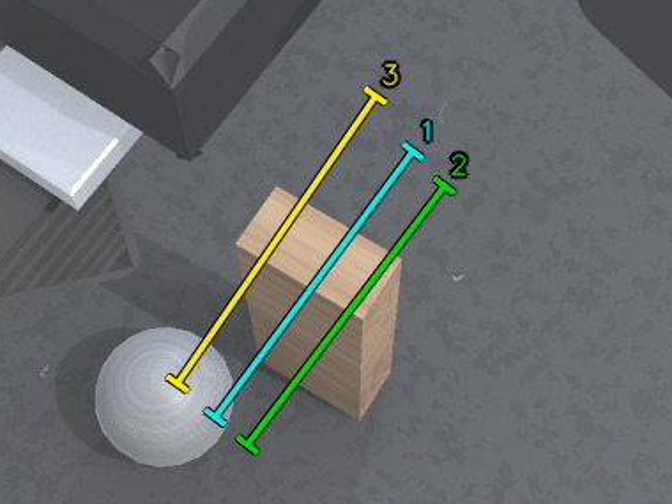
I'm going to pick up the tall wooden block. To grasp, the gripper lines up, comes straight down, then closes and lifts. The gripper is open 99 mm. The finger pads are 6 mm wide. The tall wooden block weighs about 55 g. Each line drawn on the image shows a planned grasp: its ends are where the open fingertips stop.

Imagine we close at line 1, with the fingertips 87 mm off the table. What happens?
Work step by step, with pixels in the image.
Open fingertips: [215, 417] and [412, 151]
Way in: clear.
The fingers overlap it by 24 mm from their tips.
Width at the pads: 20 mm
Once gripped, the pads press on it head-on.
Weight: about 55 g
Center of mass: [322, 315], 1 mm horizontally from the middle of where it's gripped
The pads can hold that.
Answer: It's held firmly, and lifts cleanly.
